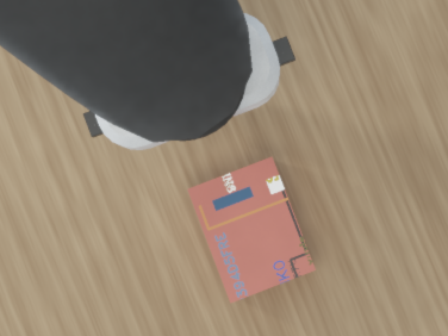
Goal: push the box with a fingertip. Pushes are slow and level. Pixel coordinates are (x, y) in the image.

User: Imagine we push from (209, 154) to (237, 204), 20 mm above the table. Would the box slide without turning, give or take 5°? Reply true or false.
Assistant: true
